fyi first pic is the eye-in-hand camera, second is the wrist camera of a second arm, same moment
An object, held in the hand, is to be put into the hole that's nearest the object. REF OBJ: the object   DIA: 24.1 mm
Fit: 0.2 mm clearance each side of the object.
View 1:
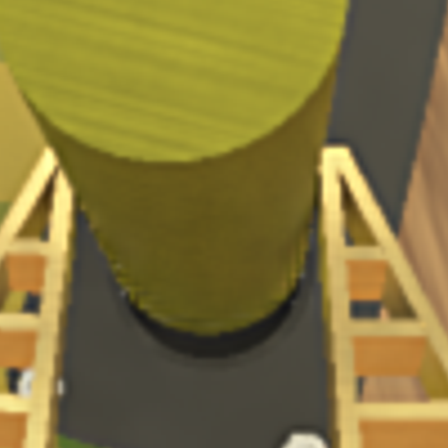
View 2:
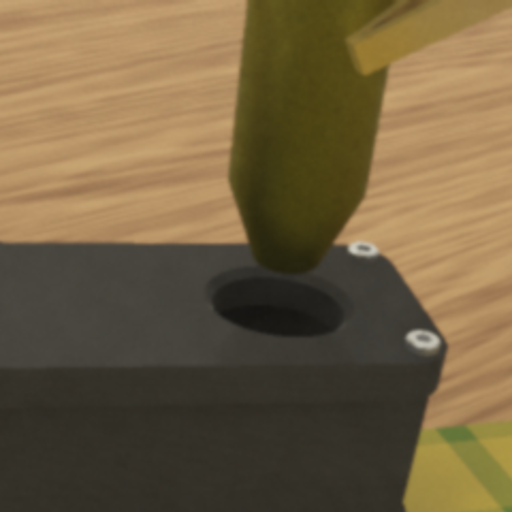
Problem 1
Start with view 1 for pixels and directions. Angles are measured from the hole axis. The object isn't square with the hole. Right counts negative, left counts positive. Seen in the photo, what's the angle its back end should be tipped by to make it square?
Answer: -3°

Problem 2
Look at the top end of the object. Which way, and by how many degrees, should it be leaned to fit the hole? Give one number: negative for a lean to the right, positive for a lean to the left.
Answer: -3°

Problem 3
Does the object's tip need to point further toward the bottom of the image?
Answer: No

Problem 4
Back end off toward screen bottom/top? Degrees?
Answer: Toward screen top, 2°
